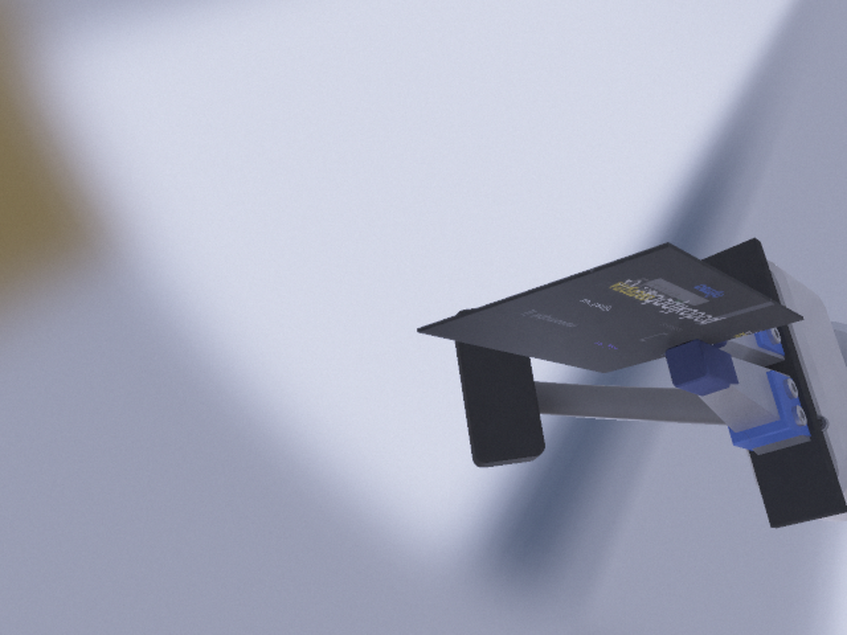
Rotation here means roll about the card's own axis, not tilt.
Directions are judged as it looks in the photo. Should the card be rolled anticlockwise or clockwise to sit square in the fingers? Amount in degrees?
4.1° anticlockwise
